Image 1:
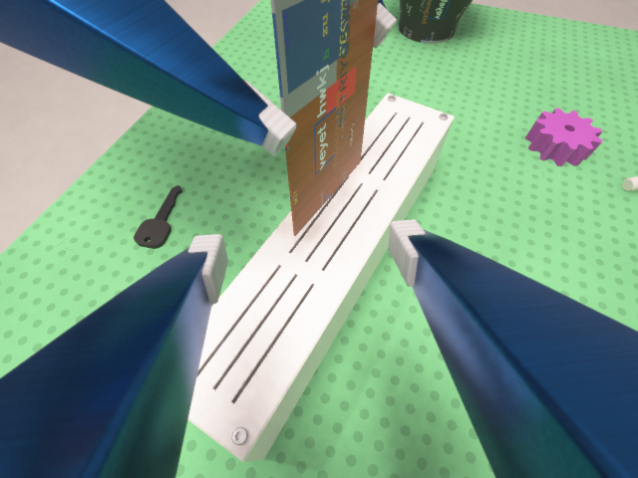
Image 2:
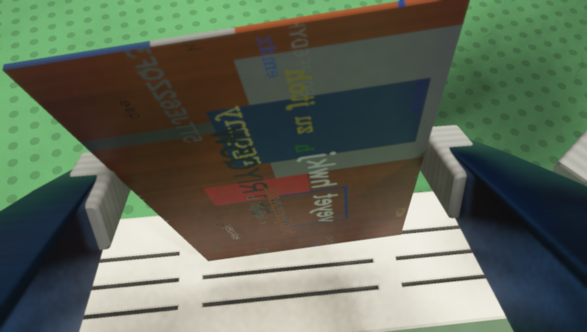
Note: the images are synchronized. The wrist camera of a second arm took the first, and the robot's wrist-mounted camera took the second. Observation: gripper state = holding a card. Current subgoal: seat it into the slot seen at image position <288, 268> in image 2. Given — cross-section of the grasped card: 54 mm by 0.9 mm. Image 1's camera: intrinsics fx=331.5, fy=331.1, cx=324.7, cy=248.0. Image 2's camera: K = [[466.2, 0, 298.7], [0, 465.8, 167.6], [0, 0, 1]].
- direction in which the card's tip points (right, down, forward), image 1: [-0.01, 0.63, 0.77]
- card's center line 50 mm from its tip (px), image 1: [334, 72]
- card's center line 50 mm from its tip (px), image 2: [277, 168]
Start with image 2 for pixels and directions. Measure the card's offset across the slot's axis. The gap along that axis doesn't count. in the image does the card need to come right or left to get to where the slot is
left
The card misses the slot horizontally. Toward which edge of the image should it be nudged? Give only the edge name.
left
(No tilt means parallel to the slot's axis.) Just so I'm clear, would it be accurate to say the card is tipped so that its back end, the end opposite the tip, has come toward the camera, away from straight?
Yes
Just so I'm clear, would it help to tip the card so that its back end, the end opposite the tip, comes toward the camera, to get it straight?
No
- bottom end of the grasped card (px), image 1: [330, 195]
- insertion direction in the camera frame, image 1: [0.00, 0.52, 0.86]
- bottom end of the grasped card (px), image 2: [303, 246]
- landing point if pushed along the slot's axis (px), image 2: [302, 270]
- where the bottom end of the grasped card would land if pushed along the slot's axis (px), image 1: [329, 223]
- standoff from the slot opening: 21 mm
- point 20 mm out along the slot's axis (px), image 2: [288, 245]
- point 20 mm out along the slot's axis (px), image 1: [337, 191]
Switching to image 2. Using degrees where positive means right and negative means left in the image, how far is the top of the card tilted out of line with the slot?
-6.6°
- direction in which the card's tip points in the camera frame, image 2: [0.10, 0.44, 0.89]
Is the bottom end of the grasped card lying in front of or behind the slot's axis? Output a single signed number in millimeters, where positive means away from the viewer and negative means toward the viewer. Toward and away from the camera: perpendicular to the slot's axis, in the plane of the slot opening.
-1
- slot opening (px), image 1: [336, 219]
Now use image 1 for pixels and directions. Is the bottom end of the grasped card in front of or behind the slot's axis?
in front
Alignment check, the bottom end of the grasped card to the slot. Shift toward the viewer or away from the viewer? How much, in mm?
away, 3 mm
